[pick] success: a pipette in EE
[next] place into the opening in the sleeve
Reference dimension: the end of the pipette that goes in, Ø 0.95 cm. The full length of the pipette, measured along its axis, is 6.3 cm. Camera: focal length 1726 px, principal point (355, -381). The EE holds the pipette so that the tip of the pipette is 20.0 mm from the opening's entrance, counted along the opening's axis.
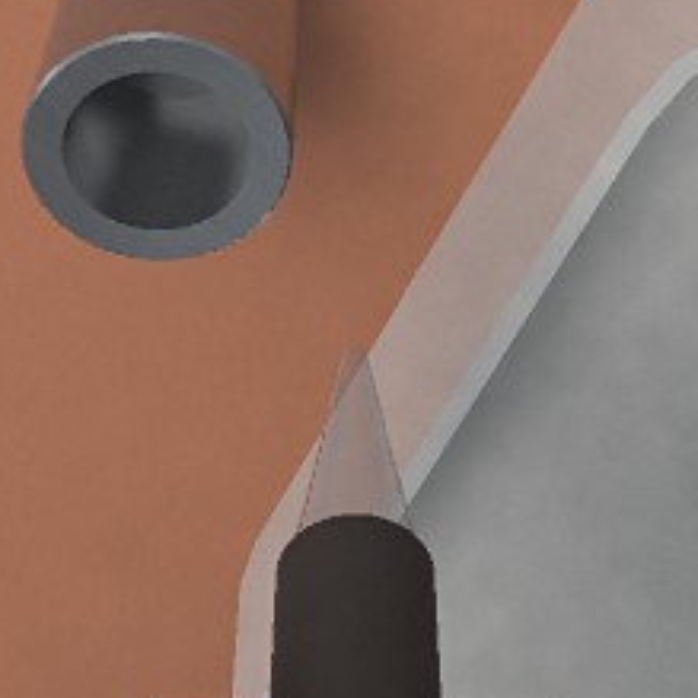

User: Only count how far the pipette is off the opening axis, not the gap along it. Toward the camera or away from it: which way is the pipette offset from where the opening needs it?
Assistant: Away

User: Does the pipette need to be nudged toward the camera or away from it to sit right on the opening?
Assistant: Toward it

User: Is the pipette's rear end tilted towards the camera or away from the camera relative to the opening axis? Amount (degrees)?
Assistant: 1° towards

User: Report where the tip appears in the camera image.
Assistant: (355, 355)

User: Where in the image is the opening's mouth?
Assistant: (156, 152)

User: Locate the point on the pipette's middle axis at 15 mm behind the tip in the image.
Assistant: (355, 501)

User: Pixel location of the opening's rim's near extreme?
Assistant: (160, 72)

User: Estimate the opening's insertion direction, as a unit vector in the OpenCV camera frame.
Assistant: [0.00, -0.34, 0.94]

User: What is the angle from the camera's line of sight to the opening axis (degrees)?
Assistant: 37

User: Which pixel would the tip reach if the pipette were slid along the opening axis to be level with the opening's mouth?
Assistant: (355, 196)
